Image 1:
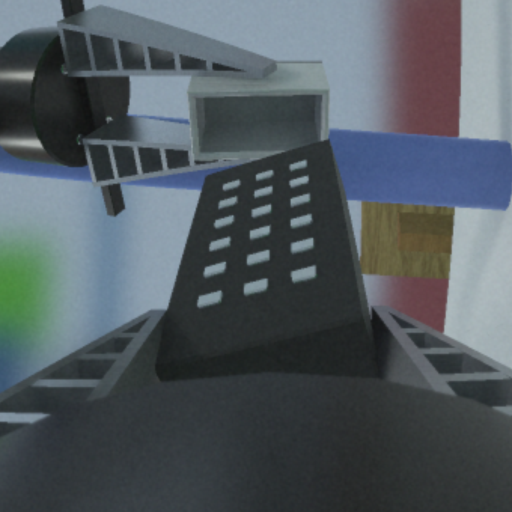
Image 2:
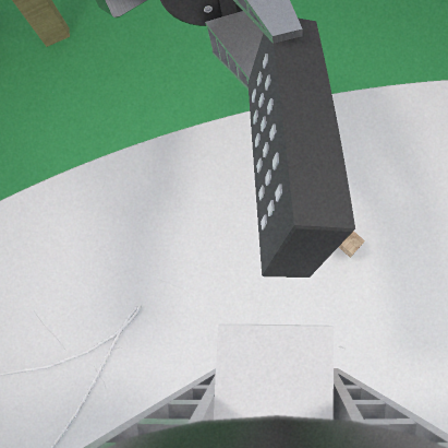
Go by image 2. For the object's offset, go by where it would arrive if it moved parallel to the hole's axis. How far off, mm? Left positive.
-6.6 mm
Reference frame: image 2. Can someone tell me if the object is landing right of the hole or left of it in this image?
It's landing right of it.
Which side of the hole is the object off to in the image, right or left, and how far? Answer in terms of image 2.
Right, 6.6 mm
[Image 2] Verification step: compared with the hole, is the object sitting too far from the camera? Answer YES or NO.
YES
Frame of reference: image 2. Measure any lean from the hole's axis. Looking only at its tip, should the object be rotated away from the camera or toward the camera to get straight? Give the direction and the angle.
Toward the camera, 1.7°
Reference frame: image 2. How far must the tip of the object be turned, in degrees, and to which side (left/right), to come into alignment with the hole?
6.1 degrees, left
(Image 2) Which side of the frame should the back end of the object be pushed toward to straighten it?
Right
